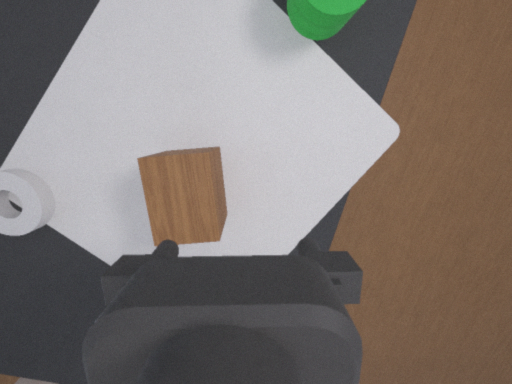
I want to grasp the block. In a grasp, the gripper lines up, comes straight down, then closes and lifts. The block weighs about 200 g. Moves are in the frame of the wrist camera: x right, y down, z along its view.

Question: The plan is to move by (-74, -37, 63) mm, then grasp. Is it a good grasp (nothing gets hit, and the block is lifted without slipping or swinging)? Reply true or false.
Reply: false

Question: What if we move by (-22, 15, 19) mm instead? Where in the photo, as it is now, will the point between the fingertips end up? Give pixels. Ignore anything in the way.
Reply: (210, 263)

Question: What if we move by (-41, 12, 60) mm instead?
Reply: (198, 246)

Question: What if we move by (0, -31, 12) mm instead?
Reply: (239, 202)

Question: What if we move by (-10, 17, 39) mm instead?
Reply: (229, 258)
